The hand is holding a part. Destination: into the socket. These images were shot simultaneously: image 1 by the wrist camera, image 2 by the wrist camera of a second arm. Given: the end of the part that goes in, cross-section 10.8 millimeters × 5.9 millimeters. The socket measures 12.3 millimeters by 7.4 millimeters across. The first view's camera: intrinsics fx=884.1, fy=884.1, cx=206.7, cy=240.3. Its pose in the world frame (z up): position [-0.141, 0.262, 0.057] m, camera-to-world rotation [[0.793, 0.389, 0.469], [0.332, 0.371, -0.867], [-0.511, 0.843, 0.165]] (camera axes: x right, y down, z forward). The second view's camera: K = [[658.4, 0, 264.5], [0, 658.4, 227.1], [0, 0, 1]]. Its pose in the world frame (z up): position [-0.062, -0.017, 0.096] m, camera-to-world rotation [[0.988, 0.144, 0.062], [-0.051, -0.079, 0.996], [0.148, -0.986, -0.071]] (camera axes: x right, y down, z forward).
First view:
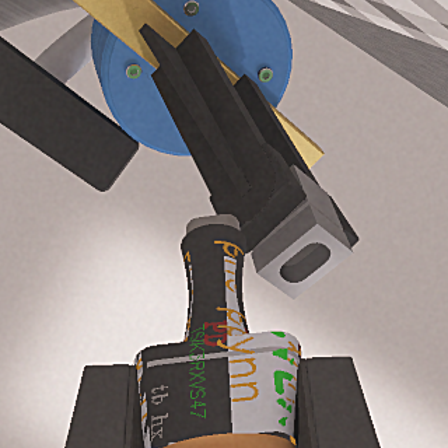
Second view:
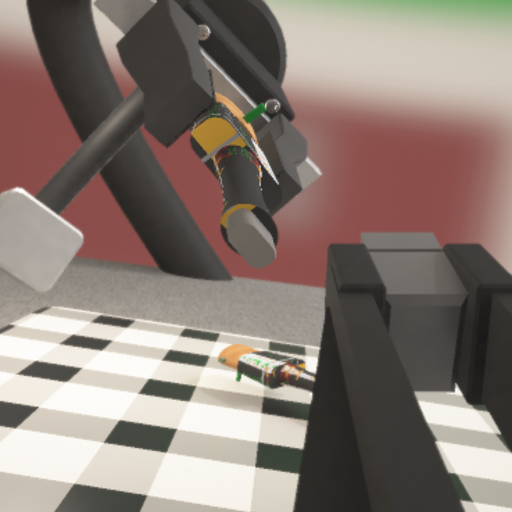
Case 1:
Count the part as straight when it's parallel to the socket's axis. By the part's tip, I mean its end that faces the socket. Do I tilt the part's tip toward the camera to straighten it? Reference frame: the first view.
Yes.
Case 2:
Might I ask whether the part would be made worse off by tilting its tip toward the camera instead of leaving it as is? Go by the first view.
No
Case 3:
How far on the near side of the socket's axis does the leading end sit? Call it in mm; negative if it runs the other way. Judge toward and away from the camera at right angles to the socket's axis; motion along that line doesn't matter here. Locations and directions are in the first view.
21
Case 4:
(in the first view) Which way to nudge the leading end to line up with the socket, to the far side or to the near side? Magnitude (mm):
Far side, 21 mm
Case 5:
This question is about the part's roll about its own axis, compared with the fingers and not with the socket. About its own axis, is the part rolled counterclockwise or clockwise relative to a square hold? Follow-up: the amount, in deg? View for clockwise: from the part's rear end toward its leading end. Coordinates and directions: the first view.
Counterclockwise, 6.6°
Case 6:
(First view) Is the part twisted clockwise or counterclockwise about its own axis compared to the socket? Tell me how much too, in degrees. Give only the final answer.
Clockwise, 35.9°
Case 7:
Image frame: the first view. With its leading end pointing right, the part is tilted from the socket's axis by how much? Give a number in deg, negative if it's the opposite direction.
7.0
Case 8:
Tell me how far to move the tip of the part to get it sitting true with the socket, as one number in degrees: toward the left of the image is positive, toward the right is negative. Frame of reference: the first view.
7.0°
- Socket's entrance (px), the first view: [305, 263]
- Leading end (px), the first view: [212, 226]
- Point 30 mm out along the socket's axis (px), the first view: [341, 362]
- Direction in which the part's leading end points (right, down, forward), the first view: [-0.02, -0.61, 0.79]
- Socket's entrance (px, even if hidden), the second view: [392, 276]
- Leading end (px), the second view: [252, 246]
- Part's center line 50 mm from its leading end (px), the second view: [234, 150]
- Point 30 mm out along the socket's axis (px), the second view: [369, 215]
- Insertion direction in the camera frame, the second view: [0.00, 0.39, -0.92]
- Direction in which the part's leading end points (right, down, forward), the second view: [0.11, 0.46, -0.88]
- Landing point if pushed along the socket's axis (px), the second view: [252, 255]
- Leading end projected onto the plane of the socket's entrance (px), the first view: [210, 215]
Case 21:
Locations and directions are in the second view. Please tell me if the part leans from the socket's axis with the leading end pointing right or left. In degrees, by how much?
Right, 5.3°
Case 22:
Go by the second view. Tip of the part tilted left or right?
Right
